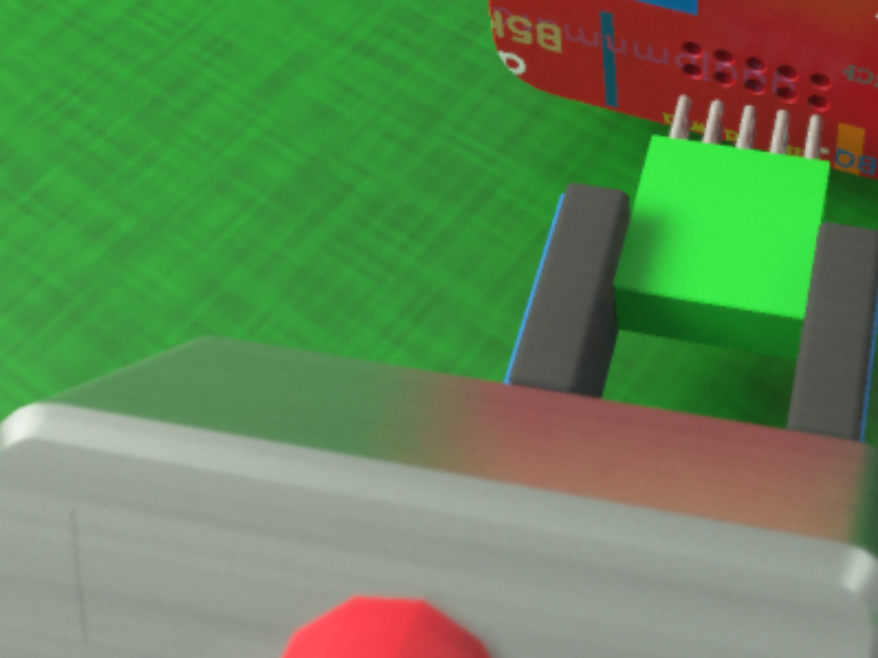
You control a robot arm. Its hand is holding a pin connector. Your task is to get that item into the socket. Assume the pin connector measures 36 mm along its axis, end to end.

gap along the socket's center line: 4.9 mm
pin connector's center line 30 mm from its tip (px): [715, 286]
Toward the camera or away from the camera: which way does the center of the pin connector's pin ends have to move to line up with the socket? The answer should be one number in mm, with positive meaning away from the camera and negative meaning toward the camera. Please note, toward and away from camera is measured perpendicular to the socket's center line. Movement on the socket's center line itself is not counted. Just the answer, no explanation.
-4.3
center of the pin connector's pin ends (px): [750, 120]
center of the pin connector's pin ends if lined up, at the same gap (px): [746, 99]
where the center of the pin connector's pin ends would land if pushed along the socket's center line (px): [759, 96]
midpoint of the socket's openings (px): [755, 76]
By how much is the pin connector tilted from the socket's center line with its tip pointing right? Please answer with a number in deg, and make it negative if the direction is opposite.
-7
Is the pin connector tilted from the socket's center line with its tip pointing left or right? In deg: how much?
left, 7°
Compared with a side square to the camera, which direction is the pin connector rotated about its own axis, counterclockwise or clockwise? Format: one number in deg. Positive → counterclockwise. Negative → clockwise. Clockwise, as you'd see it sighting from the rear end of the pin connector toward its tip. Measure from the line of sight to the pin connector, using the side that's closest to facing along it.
6
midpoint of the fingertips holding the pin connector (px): [722, 249]
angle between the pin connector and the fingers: 0°
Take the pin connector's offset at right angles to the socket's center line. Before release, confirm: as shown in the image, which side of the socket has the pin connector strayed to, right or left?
Right
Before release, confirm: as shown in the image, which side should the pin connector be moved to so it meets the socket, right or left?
Left
